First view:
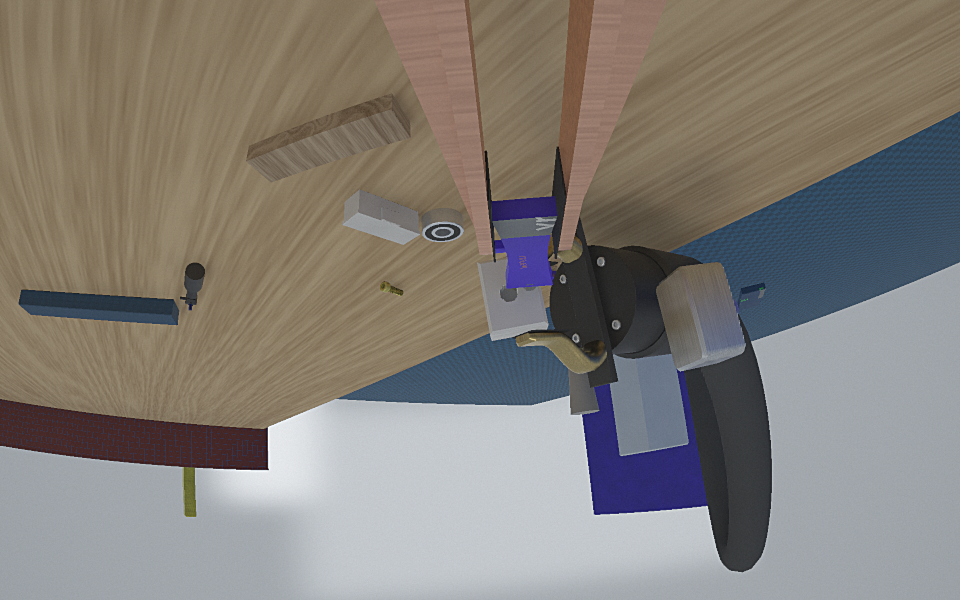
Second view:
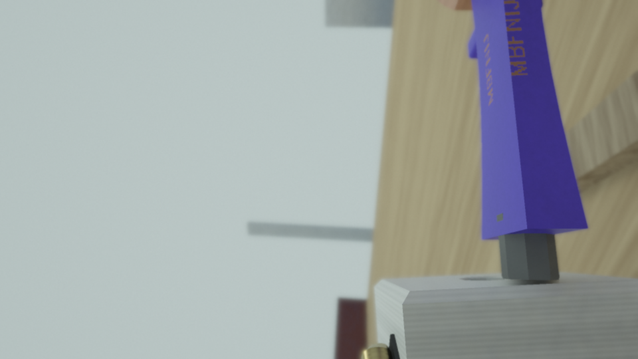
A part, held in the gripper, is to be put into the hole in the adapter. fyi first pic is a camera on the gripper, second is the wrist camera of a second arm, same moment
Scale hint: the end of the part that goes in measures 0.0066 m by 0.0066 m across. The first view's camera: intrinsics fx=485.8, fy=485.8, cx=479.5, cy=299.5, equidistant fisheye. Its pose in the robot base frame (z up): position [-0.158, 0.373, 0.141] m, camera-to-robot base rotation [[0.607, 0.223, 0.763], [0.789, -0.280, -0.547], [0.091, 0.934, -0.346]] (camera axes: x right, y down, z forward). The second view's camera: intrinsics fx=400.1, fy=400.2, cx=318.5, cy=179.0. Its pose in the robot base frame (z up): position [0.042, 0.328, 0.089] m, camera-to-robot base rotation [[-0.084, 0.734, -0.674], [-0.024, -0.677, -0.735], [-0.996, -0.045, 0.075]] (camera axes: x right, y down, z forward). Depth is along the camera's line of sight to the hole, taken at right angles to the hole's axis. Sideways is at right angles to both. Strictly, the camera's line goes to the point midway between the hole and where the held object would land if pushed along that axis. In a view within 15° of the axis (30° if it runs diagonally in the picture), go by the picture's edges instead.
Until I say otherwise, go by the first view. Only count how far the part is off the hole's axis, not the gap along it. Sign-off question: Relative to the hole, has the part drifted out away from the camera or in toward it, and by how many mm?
Out away from the camera, 4 mm
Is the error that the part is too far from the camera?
Yes
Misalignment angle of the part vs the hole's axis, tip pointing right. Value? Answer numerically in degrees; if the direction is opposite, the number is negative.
2.9
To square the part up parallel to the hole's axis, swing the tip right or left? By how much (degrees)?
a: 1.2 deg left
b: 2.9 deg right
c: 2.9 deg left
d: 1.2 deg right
c
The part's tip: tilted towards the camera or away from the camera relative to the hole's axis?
towards
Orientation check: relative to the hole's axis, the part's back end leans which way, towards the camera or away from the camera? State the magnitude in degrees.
away, 2.8 deg
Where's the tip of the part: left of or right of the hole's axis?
right
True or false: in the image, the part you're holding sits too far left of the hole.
False
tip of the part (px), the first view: (529, 283)
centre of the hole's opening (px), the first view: (508, 292)
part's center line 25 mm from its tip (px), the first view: (527, 263)
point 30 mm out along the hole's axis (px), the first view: (507, 272)
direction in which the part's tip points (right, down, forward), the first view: [0.12, 0.29, 0.95]
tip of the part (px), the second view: (530, 279)
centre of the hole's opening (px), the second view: (486, 278)
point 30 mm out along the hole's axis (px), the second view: (465, 101)
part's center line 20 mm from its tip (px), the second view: (516, 140)
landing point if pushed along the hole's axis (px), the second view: (530, 282)
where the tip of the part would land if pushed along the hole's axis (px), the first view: (529, 284)
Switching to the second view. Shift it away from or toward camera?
Away
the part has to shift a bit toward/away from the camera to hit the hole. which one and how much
away, 8 mm
